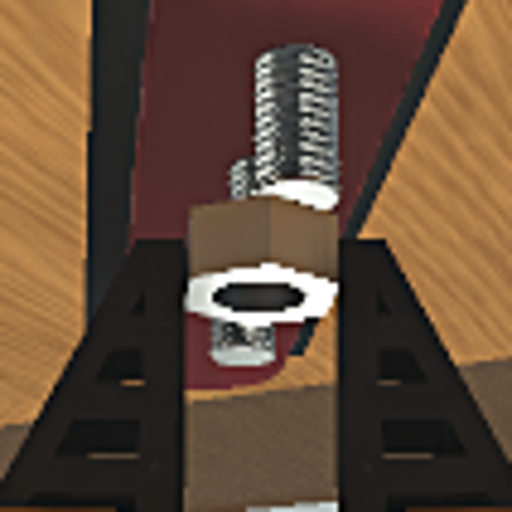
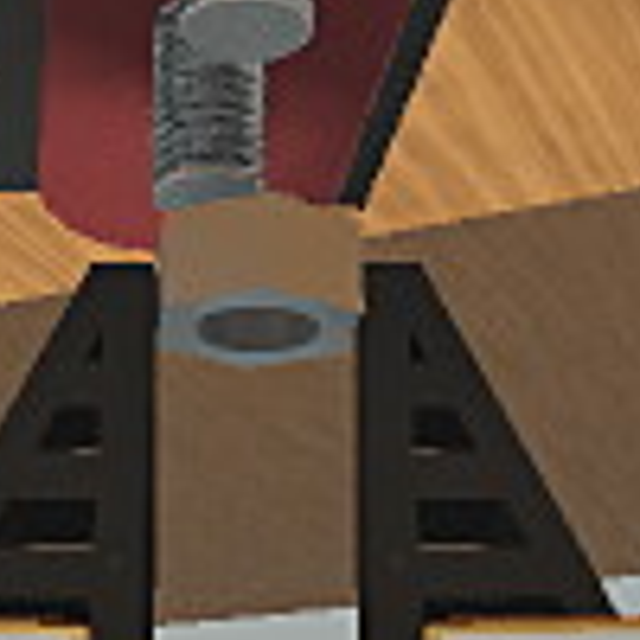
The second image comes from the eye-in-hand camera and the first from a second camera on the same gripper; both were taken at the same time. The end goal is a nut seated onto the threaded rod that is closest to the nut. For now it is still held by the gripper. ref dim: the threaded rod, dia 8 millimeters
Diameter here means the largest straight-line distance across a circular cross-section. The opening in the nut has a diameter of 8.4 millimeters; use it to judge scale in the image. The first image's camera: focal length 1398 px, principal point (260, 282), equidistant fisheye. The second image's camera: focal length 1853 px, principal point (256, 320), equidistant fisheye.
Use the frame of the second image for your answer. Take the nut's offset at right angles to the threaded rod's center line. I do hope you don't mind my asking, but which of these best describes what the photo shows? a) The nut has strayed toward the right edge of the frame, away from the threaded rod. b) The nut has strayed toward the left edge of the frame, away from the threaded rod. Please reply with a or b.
a
